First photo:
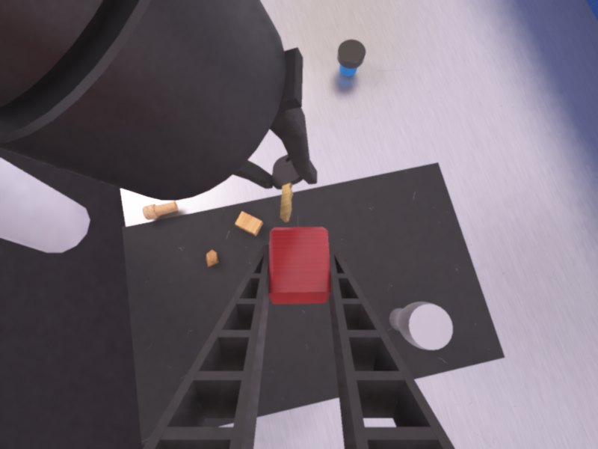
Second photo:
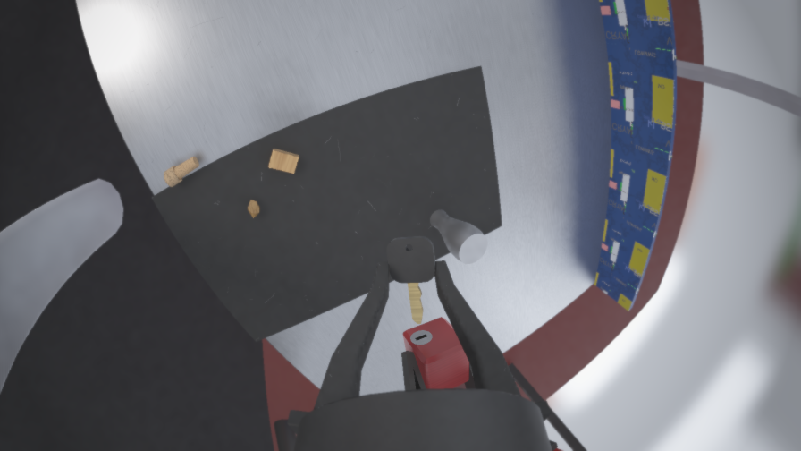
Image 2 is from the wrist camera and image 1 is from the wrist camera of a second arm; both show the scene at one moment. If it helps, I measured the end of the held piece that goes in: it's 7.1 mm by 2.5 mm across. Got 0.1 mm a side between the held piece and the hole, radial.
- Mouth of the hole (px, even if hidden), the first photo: (285, 239)
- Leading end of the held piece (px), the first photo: (285, 220)
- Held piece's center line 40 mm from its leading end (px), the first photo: (289, 168)
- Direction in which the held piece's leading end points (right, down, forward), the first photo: [-0.03, 0.86, -0.50]
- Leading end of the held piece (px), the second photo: (419, 322)
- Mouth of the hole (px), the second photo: (421, 337)
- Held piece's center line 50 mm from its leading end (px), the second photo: (408, 240)
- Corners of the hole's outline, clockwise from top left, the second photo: (414, 338), (425, 334), (427, 336), (416, 340)
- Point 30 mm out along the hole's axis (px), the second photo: (415, 296)
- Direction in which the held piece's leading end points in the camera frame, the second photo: [0.13, 0.97, 0.21]
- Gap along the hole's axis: 0.0115 m
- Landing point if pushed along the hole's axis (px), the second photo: (421, 337)
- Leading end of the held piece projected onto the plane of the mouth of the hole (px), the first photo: (285, 239)
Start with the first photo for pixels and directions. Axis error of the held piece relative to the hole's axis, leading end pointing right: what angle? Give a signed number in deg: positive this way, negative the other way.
-3.3
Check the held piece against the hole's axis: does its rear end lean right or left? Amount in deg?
Right, 3.3°
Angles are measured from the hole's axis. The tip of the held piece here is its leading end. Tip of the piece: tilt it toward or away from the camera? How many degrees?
Away, 7.0°
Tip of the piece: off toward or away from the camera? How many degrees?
Toward, 7.0°
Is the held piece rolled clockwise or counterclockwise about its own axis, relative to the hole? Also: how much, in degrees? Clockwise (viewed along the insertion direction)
Hard to tell from this view: probably between 49.0° clockwise and 21.0° clockwise. I'd look again from closer, or from another side.
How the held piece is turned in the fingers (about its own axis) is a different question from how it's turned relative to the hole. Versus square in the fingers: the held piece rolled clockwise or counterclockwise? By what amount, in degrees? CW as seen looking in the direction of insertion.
Hard to tell from this view: probably between 35.0° clockwise and 7.0° clockwise. A closer look or another angle would help.
